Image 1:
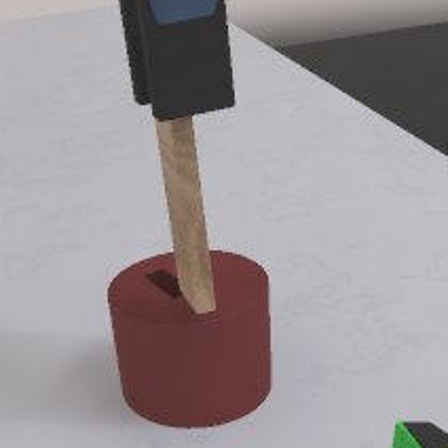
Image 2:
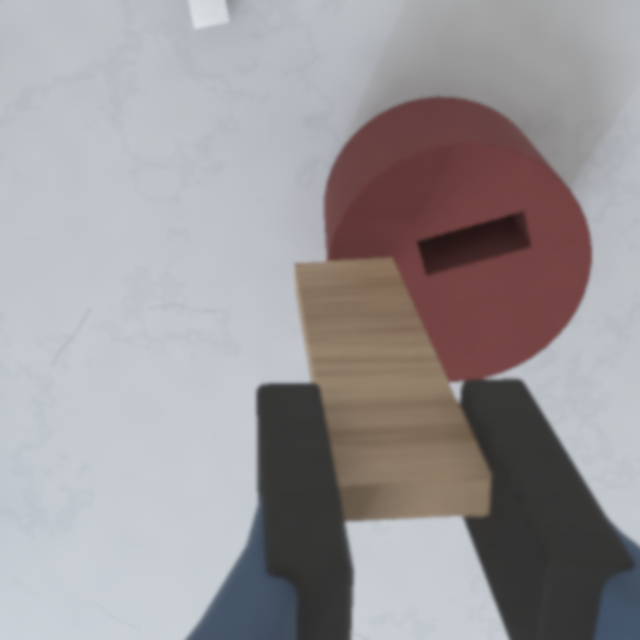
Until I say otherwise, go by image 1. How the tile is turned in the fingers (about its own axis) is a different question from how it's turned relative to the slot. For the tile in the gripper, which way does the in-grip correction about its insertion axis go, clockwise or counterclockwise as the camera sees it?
clockwise
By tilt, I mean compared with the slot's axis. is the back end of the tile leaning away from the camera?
yes
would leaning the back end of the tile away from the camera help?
no
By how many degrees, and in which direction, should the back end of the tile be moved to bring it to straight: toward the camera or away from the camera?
4°, toward the camera
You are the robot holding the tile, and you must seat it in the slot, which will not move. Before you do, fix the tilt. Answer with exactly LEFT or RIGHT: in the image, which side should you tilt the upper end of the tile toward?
RIGHT
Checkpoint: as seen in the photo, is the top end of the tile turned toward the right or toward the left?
left
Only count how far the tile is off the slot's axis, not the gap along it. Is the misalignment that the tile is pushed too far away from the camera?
No
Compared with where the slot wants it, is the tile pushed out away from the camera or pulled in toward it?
Pulled in
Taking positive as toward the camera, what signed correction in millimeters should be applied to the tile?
-23.0 mm
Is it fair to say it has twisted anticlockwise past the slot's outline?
No
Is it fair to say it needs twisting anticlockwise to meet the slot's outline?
Yes
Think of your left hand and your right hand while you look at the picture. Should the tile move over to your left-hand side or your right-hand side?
It should move over to the left-hand side.
